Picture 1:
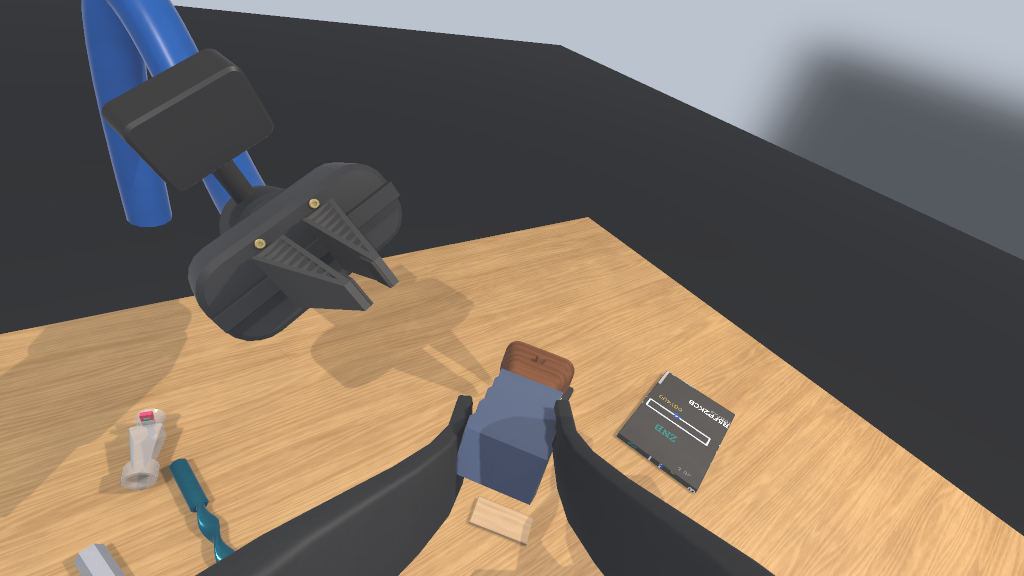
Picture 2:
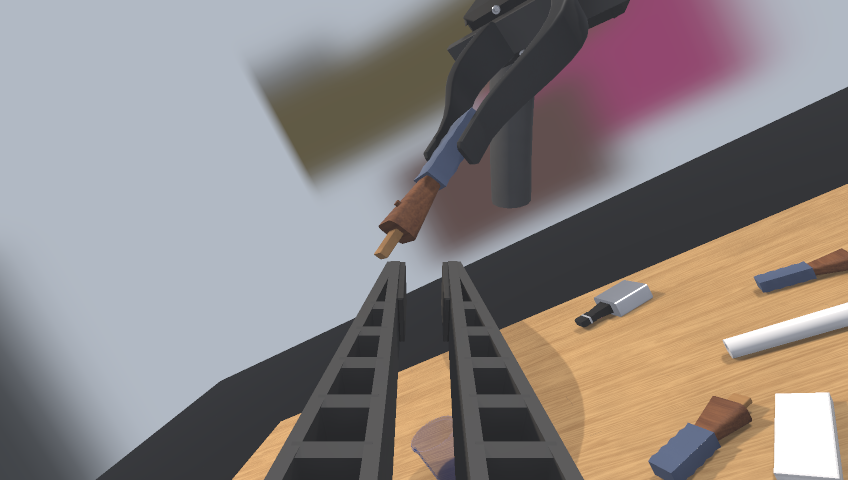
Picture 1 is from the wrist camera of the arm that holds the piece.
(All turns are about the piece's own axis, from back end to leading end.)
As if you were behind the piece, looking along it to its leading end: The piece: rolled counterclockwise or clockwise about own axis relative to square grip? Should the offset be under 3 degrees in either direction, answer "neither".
clockwise
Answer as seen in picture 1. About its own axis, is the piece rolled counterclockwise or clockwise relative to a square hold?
clockwise
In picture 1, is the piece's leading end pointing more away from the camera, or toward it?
away
